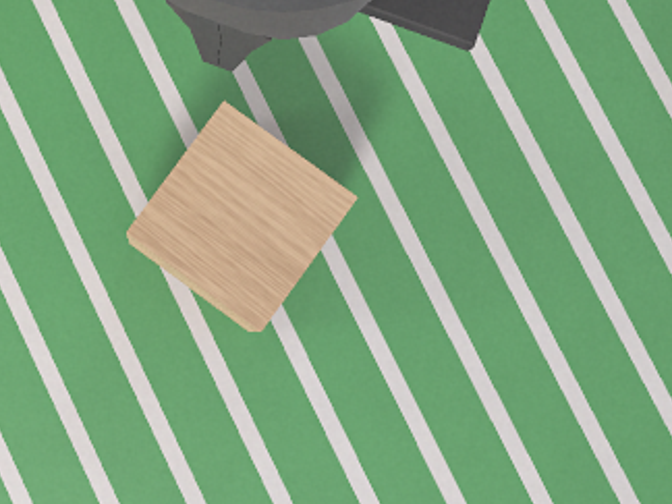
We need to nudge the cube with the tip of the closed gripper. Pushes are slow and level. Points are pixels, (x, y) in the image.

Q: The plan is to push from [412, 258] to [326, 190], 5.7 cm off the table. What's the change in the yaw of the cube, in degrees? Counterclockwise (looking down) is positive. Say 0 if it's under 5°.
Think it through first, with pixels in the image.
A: In the image, it goes mostly left.
The center of mass is at [236, 222]. Projected to the push's height, it's at [241, 216].
The push's line passes above the center of mass.
Pushing left, above the center of mass, turns it counterclockwise.
Answer: 16
